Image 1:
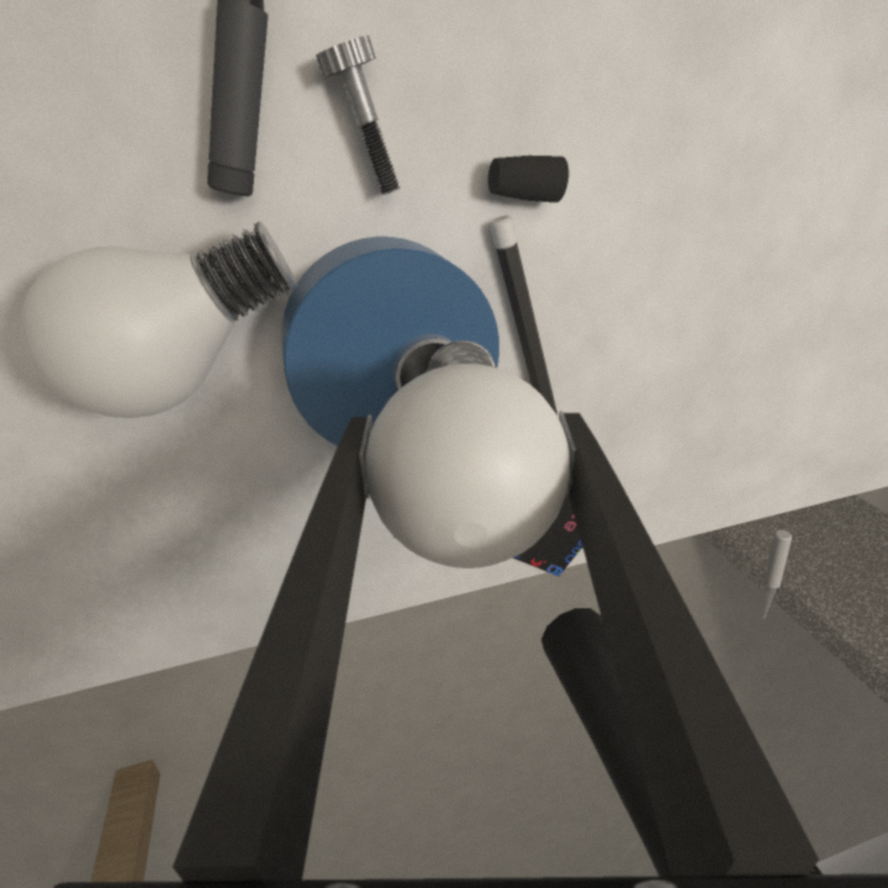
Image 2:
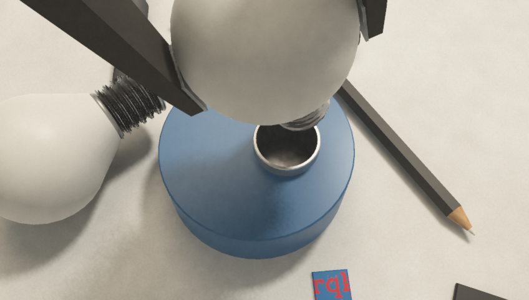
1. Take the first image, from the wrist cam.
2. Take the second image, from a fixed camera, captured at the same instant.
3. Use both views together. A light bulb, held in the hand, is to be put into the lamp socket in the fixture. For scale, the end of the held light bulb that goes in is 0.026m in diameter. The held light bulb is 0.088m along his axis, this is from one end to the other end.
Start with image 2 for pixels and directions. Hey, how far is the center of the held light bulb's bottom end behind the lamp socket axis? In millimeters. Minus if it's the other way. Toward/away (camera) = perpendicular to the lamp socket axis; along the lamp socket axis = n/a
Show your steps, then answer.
Image 2: leading end at (299, 102), lamp socket at (286, 138)
Image 1: leading end at (461, 370), lamp socket at (432, 375)
Let g be the gap along the axis, d the offset away from image 2's camera, and s the offset to the right in image 2
s ≈ 3.9 mm
In image 2 it looks 15.2 mm out along the axis: 0.46 g + 0.89 d - 0.02 s = 15.2
In image 1 it looks 5.0 mm out along the axis: 0.45 g - 0.52 d + 0.73 s = 5.0
Solving: g = 15.4 mm, d = 9.2 mm
=> +9.2

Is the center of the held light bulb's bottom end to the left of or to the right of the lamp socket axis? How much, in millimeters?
Right, 3.9 mm

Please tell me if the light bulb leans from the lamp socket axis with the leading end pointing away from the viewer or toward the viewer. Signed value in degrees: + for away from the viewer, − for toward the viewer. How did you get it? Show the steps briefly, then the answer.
Leading end at (299, 102)
50 mm back along its center line: (271, 46)
If it were straight, that would be at (309, 22)
The difference has a component of 22.8 px toward the viewer
At about 2.45 px/mm, that's 22.8 / 2.45 = 9.3 mm
Its tail end leans asin(9.3 / 50) = 11° that way, so its leading end points away from the viewer
=> +11

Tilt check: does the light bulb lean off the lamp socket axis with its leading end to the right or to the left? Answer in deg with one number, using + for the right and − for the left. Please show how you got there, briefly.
Leading end at (299, 102)
50 mm back along its center line: (271, 46)
If it were straight, that would be at (309, 22)
The difference has a component of 34.6 px to the left
At about 3.07 px/mm, that's 34.6 / 3.07 = 11.3 mm
Its tail end leans asin(11.3 / 50) = 13° that way, so its leading end points to the right
=> +13
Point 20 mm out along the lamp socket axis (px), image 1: (446, 394)
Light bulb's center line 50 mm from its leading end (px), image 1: (465, 446)
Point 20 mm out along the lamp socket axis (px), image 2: (288, 115)
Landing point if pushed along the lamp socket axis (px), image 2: (297, 121)
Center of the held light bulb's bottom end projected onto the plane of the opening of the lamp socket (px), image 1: (449, 356)
